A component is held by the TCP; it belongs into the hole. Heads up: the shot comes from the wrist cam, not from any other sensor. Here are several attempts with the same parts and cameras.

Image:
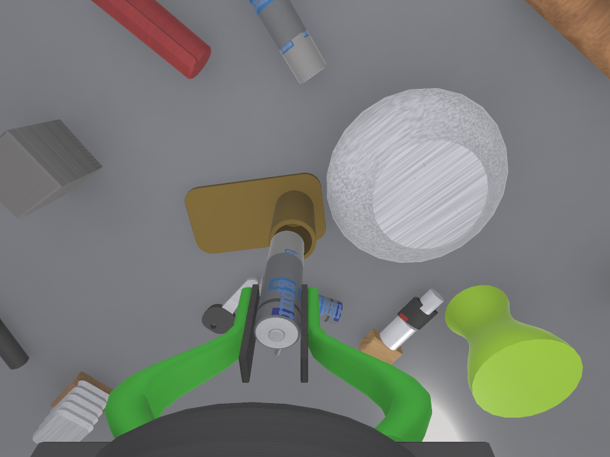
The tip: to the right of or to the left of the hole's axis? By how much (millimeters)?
Left, 2 mm
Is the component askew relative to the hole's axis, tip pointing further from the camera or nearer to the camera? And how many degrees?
Nearer, 6°
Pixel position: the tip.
[287, 244]
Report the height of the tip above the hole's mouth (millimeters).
2 mm

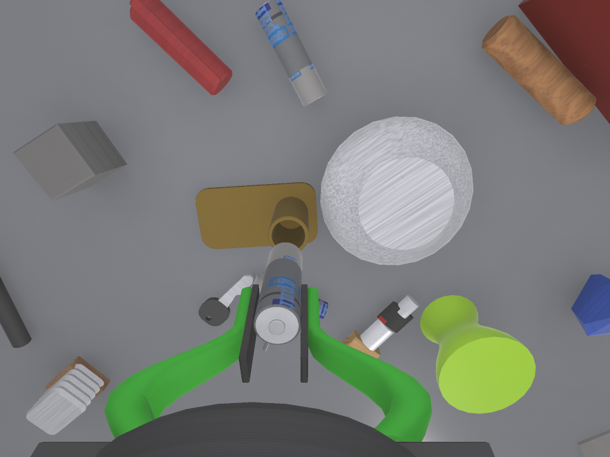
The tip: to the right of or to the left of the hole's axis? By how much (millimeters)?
0 mm
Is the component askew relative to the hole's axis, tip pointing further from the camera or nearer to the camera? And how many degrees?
0°
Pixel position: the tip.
[285, 257]
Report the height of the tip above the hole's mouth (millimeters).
26 mm

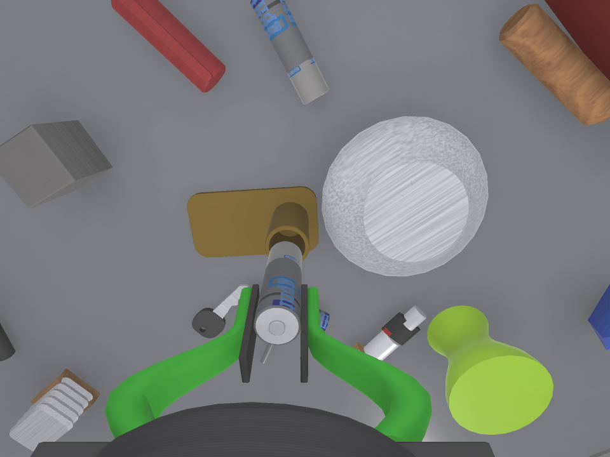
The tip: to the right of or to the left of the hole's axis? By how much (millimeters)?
0 mm
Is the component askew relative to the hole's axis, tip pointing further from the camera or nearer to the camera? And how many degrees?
0°
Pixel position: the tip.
[285, 256]
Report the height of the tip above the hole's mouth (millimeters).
11 mm

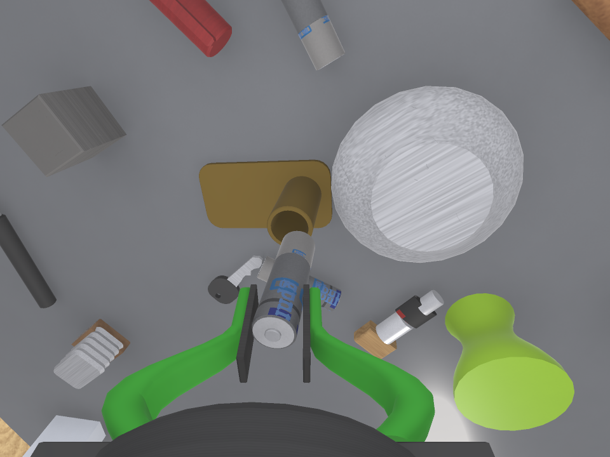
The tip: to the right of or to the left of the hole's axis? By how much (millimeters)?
Right, 6 mm
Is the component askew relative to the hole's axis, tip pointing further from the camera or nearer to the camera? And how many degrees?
Nearer, 2°
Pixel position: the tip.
[298, 244]
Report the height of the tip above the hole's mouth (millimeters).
8 mm

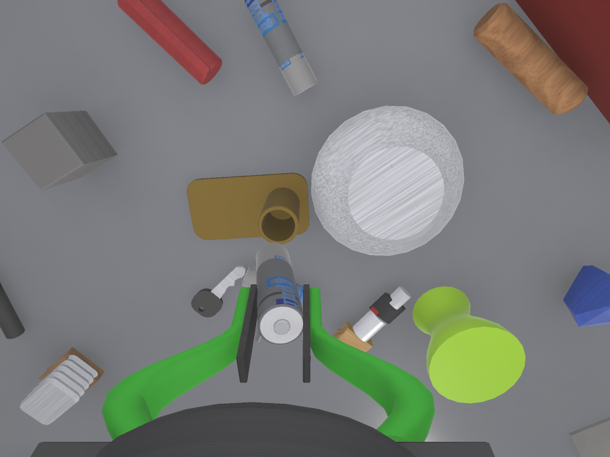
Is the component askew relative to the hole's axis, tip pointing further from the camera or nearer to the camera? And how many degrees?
Further, 2°
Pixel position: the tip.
[272, 257]
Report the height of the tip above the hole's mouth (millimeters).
28 mm

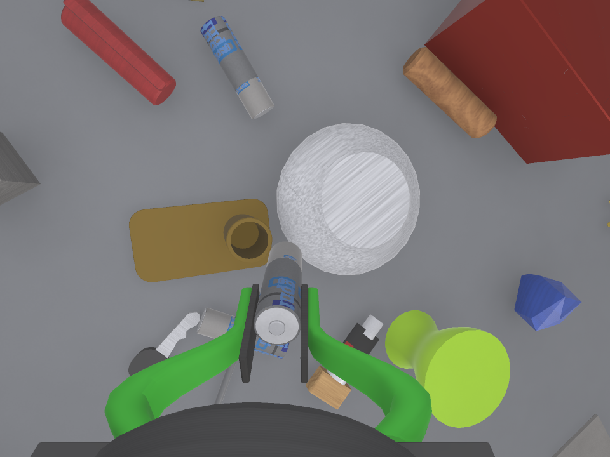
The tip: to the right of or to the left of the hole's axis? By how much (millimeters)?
Right, 14 mm
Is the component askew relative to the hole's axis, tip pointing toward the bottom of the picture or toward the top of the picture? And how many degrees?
Up, 16°
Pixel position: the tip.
[285, 256]
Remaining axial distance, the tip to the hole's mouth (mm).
Can't tell exactly when looking along the axis: roughly 1 to 19 mm. A look from the side would settle it.

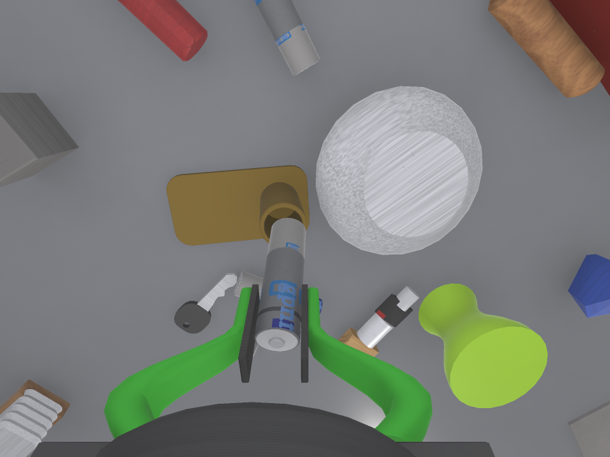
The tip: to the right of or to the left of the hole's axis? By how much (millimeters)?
Right, 2 mm
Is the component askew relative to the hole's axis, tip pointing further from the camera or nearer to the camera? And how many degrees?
Nearer, 22°
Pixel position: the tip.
[288, 230]
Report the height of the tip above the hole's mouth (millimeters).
7 mm

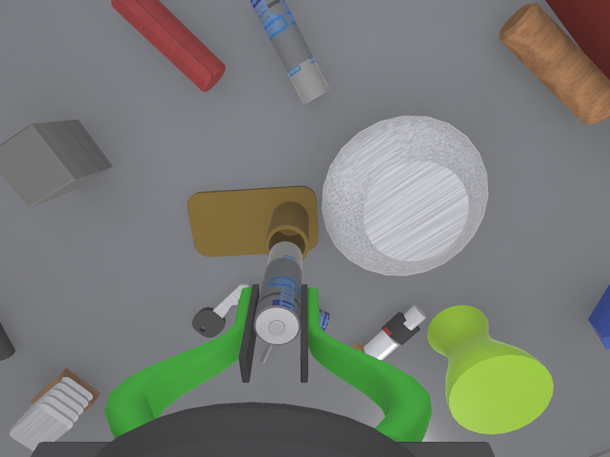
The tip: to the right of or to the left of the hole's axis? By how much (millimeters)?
0 mm
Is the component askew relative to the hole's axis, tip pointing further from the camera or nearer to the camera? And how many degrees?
0°
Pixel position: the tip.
[285, 256]
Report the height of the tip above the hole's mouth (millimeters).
11 mm
